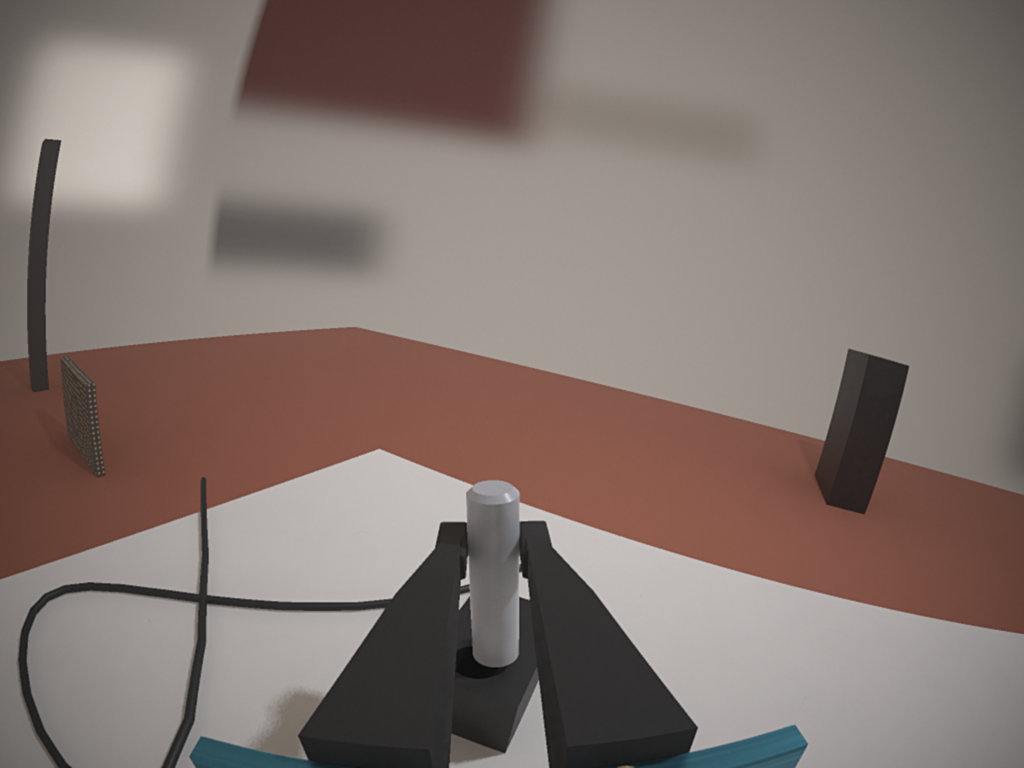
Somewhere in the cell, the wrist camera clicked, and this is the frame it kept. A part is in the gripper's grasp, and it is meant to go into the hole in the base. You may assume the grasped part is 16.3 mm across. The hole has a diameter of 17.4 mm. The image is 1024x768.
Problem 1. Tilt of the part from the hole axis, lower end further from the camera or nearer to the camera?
nearer
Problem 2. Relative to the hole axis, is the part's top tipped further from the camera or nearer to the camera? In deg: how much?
2 deg further
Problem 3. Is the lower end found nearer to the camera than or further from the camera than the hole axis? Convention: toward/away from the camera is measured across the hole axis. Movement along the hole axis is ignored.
further
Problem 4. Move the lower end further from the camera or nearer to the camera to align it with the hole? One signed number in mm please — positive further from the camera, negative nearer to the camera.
-1.0
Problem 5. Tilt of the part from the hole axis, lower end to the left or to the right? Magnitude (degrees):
9 deg right
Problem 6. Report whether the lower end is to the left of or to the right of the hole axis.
right
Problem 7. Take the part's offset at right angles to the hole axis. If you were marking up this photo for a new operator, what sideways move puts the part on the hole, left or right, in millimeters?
Left, 7.0 mm
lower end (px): (495, 656)
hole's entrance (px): (475, 658)
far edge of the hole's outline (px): (479, 643)
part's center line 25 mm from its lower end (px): (494, 602)
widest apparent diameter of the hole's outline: 48 px
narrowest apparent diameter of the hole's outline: 32 px
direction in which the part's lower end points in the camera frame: [0.00, 0.98, 0.18]
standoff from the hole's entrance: 2.0 mm
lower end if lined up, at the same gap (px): (476, 654)
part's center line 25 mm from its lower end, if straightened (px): (505, 605)
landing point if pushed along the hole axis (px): (495, 659)
